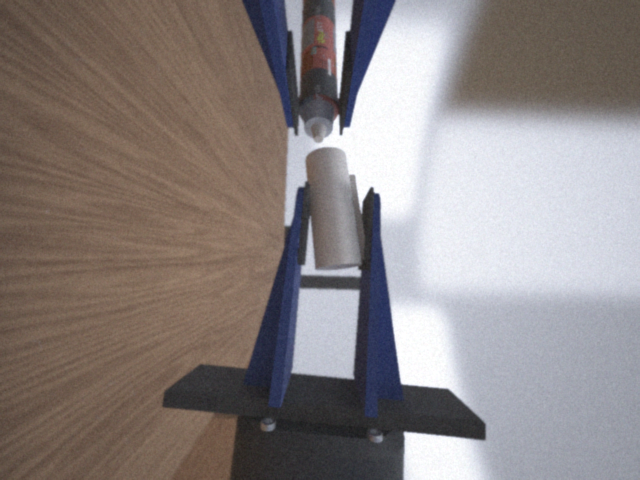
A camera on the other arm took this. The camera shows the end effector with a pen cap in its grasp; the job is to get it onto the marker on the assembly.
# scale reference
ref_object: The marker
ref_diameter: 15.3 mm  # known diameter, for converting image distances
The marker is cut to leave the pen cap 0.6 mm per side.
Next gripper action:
Swing the pen cap's rear end 5.5° left and 5.1° to the near side, pivoting on its leading end. Move the pen cap 3.2 mm left and 1.1 mm to the far side. Then push it straight on.

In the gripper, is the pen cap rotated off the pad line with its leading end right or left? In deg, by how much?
left, 10.6°
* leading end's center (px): [325, 158]
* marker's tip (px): [318, 139]
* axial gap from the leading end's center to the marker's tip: 11.3 mm
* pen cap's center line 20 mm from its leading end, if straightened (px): [326, 199]
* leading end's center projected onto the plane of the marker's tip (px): [325, 138]
